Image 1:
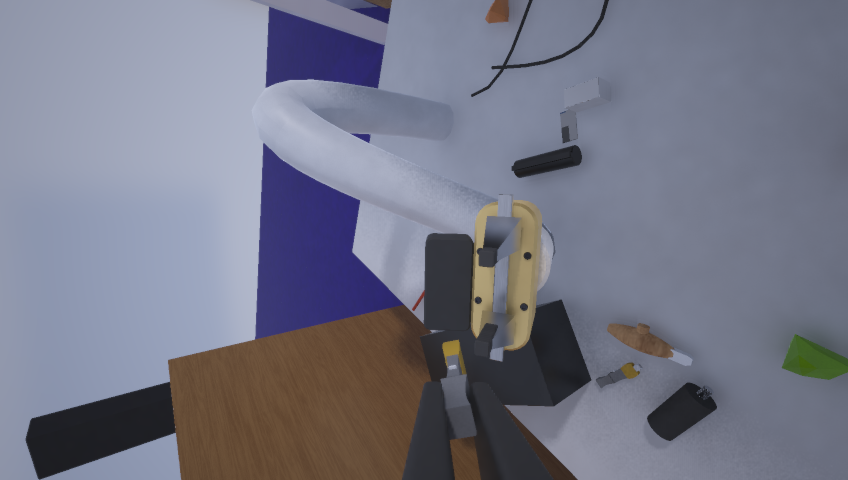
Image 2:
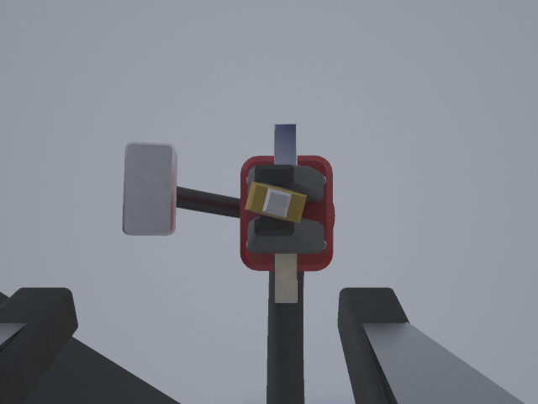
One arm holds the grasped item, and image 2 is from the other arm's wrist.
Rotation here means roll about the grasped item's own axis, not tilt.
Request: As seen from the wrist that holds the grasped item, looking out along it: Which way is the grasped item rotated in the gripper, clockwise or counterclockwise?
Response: Counterclockwise
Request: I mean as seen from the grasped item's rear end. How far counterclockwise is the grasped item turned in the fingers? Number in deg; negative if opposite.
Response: +14
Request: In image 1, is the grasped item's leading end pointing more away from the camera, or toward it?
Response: Away
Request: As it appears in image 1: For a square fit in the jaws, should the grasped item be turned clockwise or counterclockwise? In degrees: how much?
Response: 14° clockwise
